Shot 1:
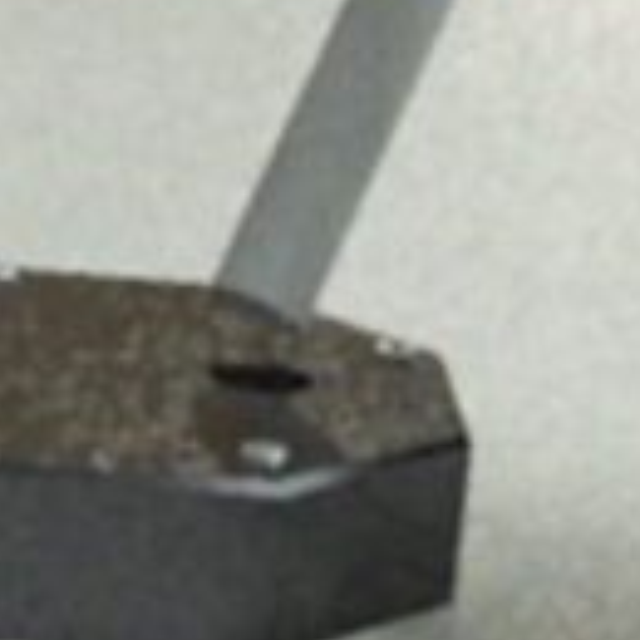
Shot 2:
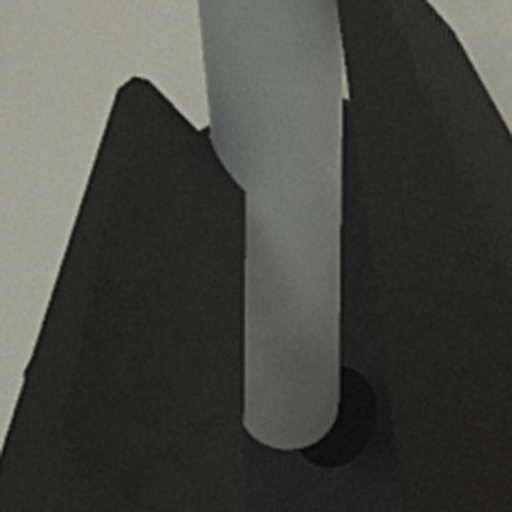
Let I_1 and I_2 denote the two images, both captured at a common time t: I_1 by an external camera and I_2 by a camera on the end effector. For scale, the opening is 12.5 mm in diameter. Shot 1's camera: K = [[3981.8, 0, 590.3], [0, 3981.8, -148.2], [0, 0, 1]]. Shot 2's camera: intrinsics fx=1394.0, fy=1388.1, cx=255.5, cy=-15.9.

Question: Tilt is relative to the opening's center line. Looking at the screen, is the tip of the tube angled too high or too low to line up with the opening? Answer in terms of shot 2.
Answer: Too low
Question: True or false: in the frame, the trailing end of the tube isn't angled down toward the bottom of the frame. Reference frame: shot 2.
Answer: True
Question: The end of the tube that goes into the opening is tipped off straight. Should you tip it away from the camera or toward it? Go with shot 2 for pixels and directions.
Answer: toward
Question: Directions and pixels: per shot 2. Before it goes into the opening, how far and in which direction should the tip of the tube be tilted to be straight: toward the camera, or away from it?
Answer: 25° toward the camera
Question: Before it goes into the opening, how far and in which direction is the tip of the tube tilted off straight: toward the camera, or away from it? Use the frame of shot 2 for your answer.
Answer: 25° away from the camera
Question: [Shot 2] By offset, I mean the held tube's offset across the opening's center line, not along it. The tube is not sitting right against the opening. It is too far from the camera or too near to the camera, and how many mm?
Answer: Too far from the camera, by 1.6 mm.
